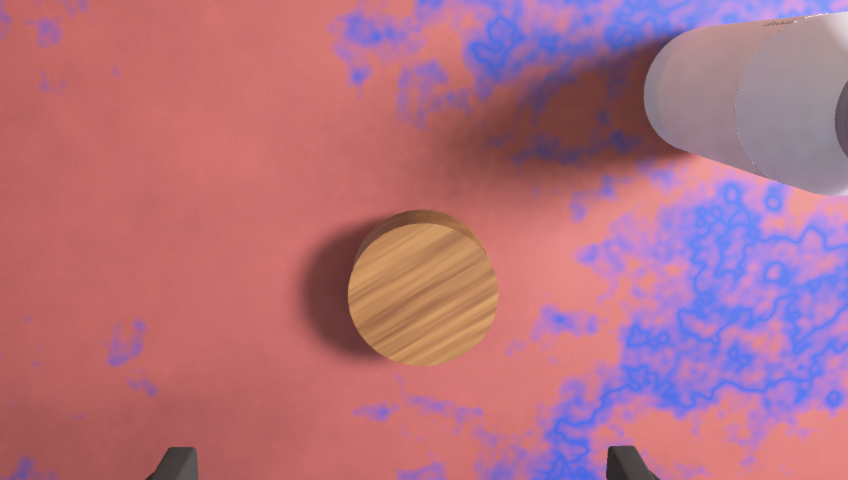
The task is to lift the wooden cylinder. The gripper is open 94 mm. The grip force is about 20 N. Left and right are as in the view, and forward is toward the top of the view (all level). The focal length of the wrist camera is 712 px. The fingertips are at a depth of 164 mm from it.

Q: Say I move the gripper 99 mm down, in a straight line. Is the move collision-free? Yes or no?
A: Yes

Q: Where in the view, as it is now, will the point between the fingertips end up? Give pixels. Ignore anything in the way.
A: (404, 312)

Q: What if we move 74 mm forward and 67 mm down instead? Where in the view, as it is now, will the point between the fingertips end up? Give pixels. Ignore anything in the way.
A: (402, 116)

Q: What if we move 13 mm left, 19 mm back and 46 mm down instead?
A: (362, 434)

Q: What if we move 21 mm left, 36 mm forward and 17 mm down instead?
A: (315, 290)

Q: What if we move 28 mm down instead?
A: (404, 405)

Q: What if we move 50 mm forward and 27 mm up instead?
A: (401, 294)

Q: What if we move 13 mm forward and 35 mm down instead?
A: (403, 350)

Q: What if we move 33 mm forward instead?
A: (402, 327)
